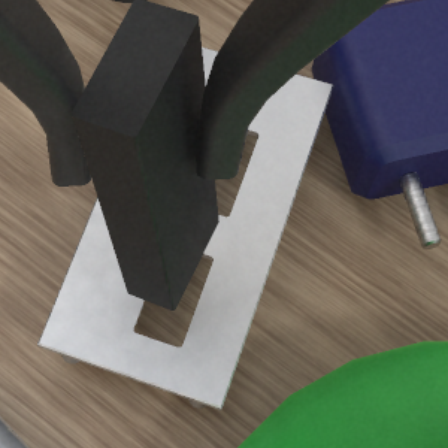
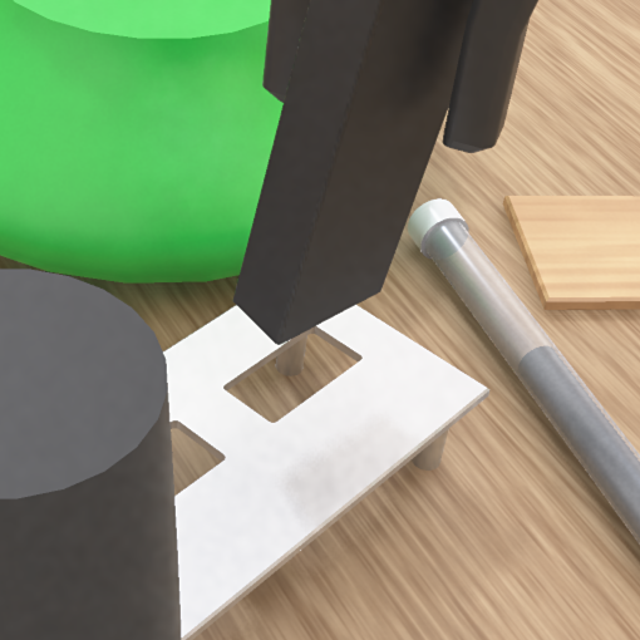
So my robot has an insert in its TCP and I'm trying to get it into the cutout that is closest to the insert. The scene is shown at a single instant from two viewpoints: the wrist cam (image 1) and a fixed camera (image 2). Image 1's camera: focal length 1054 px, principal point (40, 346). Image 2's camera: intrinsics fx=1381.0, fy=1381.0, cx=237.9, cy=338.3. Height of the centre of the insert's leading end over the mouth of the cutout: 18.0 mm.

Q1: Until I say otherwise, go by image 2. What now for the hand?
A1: Tilt the insert's top 6.7 deg left and 4.8 deg away from the camera, pivoting on its lower end. Twist it 6.0 deg counterclockwise, as seen from its top. Shift the insert 1 mm left and 2 mm away from the camera. Then push it straight in.
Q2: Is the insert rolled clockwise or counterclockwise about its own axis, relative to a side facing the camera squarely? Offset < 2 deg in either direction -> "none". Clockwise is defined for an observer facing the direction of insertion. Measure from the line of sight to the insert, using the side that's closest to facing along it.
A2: clockwise
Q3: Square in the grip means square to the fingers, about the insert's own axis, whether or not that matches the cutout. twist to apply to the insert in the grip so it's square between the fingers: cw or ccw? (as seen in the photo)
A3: ccw
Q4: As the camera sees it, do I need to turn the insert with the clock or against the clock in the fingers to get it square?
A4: against
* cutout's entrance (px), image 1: (173, 294)
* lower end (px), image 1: (173, 256)
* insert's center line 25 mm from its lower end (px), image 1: (161, 197)
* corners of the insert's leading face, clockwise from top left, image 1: (172, 202), (220, 219), (174, 311), (126, 292)
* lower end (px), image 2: (308, 295)
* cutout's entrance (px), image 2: (294, 372)
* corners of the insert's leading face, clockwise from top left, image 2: (230, 299), (336, 247), (383, 290), (277, 346)
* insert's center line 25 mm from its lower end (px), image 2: (346, 172)
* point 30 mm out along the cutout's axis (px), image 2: (314, 225)
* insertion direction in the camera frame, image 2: [-0.07, 0.74, 0.67]
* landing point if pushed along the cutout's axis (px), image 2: (296, 379)
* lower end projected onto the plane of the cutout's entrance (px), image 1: (169, 287)
